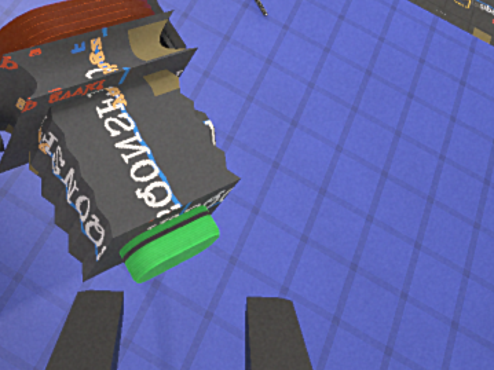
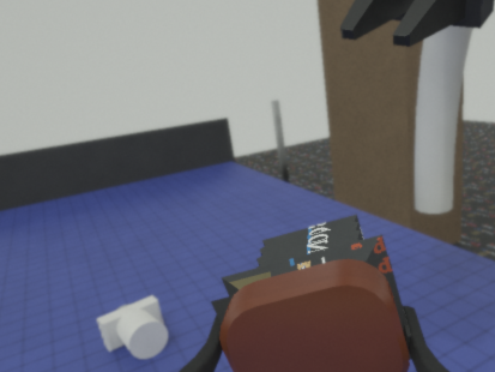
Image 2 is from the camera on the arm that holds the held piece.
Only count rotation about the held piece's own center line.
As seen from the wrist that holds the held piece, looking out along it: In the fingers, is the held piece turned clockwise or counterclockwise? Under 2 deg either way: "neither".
Counterclockwise
